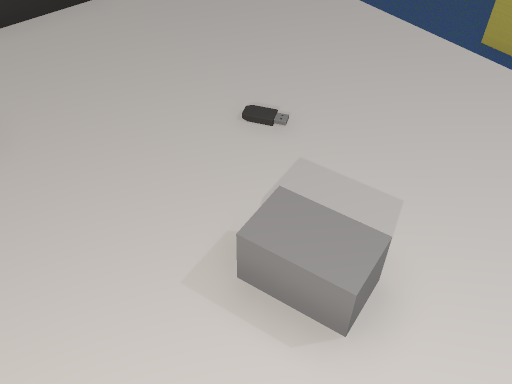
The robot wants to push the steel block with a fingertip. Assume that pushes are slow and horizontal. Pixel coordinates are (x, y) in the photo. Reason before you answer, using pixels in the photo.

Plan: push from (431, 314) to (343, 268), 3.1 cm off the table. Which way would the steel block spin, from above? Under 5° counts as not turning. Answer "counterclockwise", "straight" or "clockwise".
Center of mass: (311, 258)
The line of the push goes through the center of mass.
That leaves almost no lever to turn it.
Answer: straight
